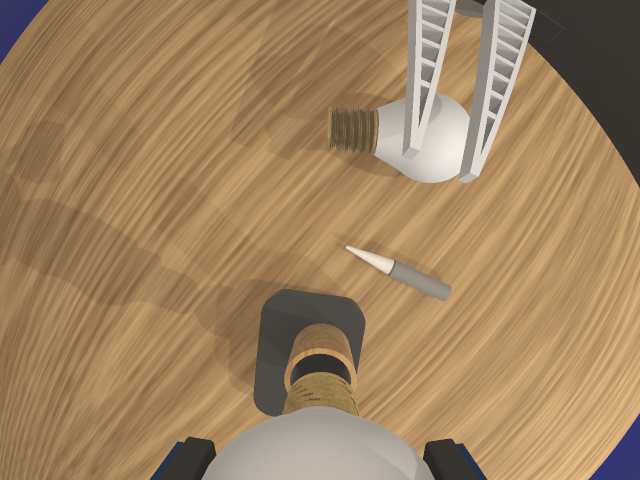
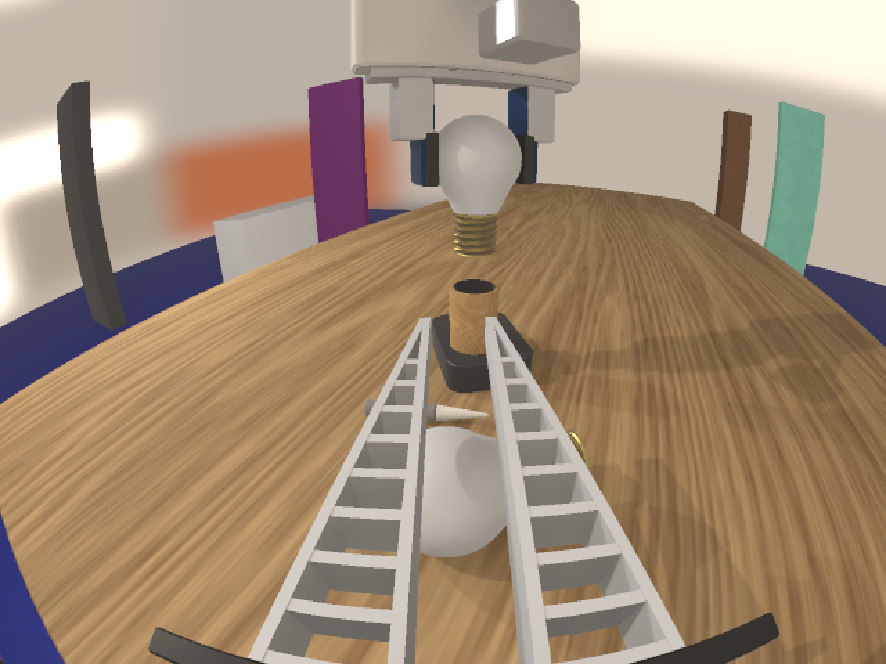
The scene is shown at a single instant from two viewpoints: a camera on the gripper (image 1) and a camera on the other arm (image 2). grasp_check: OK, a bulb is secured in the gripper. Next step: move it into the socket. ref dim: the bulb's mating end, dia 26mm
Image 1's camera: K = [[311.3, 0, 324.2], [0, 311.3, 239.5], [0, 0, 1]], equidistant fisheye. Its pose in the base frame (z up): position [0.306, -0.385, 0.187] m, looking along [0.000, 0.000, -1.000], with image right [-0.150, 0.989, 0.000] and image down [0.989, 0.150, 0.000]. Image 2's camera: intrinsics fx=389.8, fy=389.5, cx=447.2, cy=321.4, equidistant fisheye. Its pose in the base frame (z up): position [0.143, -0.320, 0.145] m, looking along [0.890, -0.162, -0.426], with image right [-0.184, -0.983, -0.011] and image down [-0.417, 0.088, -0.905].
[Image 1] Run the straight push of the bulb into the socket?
Not yet. Shift the bulb 1 mm left and 2 mm farther from the camera. Then guide it straight in.
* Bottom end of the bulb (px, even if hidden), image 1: (321, 400)
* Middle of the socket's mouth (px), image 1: (320, 381)
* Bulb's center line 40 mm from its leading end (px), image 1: (319, 471)
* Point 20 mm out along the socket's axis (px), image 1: (319, 403)
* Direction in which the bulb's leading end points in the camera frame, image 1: [0.00, 0.00, 1.00]
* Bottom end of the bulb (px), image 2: (475, 253)
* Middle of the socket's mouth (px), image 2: (474, 286)
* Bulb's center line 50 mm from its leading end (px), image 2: (476, 171)
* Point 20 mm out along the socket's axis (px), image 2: (474, 255)
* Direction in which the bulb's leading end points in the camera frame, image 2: [0.01, 0.90, 0.43]
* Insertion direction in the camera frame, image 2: [0.01, 0.90, 0.43]
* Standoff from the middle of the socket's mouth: 22 mm
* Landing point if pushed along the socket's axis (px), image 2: (475, 287)
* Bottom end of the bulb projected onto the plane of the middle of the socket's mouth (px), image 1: (321, 376)
